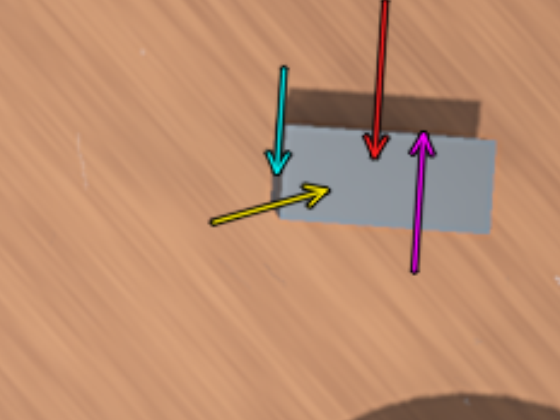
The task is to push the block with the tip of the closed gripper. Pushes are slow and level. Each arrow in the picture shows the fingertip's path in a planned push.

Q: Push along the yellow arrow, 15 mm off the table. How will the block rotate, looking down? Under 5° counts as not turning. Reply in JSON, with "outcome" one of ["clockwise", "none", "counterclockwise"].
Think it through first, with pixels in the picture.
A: The push goes from [213, 222] to [325, 190].
In the picture, it goes mostly right.
The center of mass is at [375, 174].
The push's line passes through the center of mass.
Pushing right, through the center of mass, slides it with almost no turn.
Answer: {"outcome": "none"}
